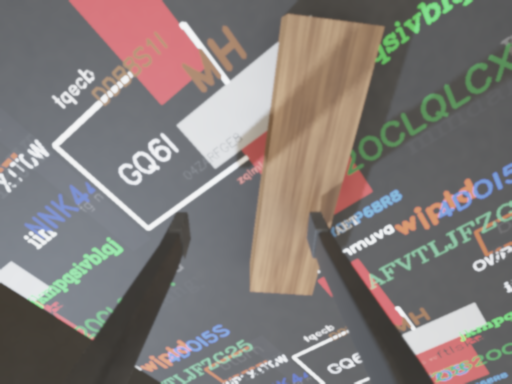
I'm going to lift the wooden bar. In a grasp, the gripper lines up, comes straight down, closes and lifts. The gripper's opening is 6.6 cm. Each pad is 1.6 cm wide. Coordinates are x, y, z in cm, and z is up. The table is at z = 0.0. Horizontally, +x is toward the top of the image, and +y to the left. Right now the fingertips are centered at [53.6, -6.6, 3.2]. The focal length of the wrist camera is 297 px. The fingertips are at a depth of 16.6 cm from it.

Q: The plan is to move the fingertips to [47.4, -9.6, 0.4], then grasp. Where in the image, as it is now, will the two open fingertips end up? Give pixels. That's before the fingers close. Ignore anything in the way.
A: [246, 273] and [334, 272]

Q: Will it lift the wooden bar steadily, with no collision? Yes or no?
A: Yes

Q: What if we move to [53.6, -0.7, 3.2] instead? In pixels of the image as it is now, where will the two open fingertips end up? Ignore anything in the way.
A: [83, 227] and [203, 226]

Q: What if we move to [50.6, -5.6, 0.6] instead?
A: [186, 240] and [283, 239]

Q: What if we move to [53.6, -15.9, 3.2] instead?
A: [356, 223] and [471, 223]
